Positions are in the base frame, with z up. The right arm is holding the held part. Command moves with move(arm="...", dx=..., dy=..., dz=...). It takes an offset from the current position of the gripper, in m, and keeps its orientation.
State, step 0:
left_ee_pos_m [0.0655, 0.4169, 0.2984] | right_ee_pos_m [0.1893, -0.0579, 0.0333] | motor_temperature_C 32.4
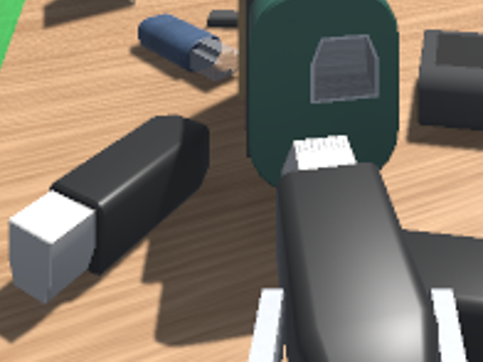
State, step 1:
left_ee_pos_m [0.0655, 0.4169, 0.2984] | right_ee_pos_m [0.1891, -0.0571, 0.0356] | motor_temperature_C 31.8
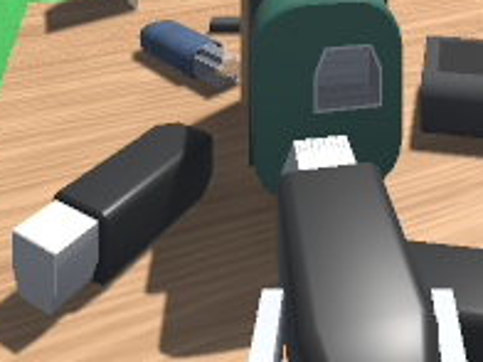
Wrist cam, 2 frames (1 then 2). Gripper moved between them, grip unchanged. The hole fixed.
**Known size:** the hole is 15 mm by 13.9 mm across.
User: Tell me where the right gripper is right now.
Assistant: [0.1891, -0.0571, 0.0356]
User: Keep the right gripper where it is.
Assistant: move(arm="right", dx=0.0000, dy=0.0000, dz=0.0000)
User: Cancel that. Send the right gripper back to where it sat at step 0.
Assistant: move(arm="right", dx=0.0002, dy=-0.0008, dz=-0.0023)
